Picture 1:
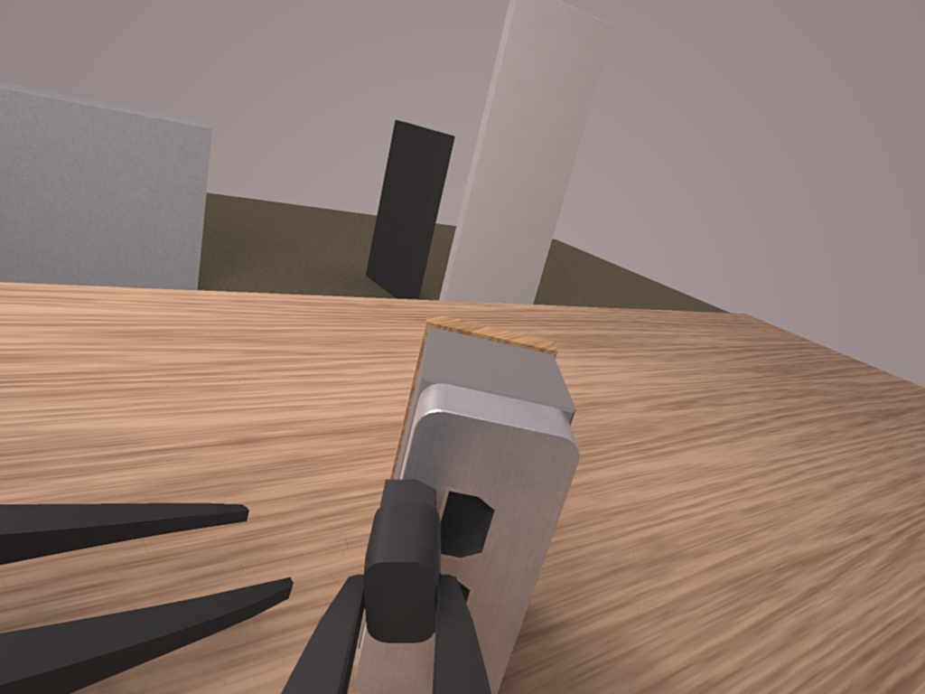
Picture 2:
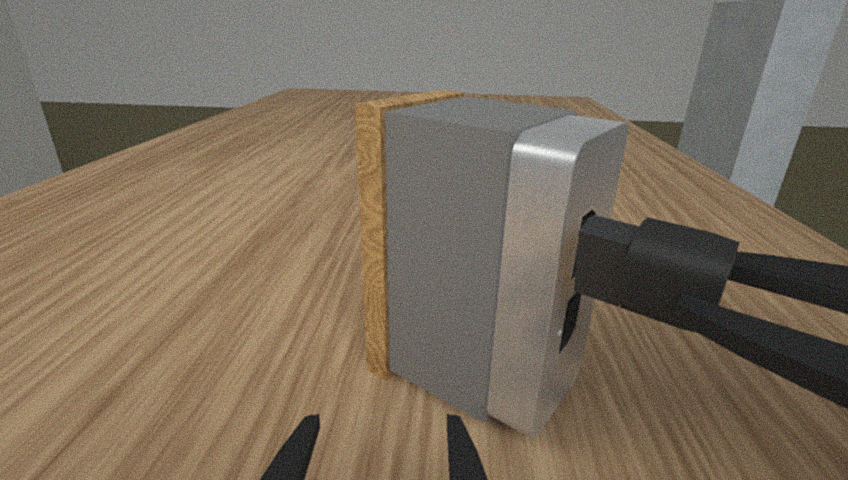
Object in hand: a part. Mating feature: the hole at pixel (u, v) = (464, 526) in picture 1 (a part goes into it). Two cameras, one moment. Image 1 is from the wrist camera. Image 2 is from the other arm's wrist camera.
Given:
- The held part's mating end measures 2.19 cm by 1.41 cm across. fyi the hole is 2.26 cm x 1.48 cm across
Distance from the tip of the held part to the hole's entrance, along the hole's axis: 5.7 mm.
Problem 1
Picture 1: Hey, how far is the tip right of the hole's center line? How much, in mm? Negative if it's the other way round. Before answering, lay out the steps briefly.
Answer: Tip at (412, 511), hole at (464, 526)
Gap along the axis ≈ 5.7 mm
Pushed straight in, it lands at (413, 500)
Its miss has a component of 52.4 px left
Scale that way ≈ 3.37 px/mm
Offset = 52.4 / 3.37 = 15.5 mm
Answer: -15.5
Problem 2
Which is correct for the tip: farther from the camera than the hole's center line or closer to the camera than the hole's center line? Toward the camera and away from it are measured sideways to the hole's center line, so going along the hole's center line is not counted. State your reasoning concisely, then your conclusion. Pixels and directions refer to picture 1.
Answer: Picture 1: tip at (412, 511), hole at (464, 526)
Picture 2: tip at (585, 249), hole at (584, 242)
Let g be the gap along the axis, d the offset away from picture 1's camera, and s the offset to the right in picture 1
s ≈ -15.5 mm
In picture 1 it looks -4.3 mm out along the axis: 0.6 g + 0.8 d + 0.06 s = -4.3
In picture 2 it looks 0.8 mm out along the axis: 0.96 g + 0.15 d + 0.21 s = 0.8
Solving: g = 5.5 mm, d = -8.4 mm
Answer: closer
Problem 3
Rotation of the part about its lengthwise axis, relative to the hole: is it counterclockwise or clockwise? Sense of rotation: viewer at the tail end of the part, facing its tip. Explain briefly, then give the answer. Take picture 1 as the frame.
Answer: Across its tip, its midline runs from (387, 511) to (436, 511)
Matched to the hole, that would run from (387, 507) to (436, 516)
So it's rolled about 14° counterclockwise
Answer: counterclockwise
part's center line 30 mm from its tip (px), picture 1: (402, 587)
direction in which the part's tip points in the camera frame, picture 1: [0.00, -0.34, 0.94]
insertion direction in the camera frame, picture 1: [-0.01, -0.34, 0.94]
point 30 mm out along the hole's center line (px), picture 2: (684, 270)
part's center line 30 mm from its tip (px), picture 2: (699, 282)
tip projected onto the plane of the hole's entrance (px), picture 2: (567, 243)
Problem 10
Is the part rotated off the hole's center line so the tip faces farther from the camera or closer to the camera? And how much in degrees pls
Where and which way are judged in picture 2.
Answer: 0°
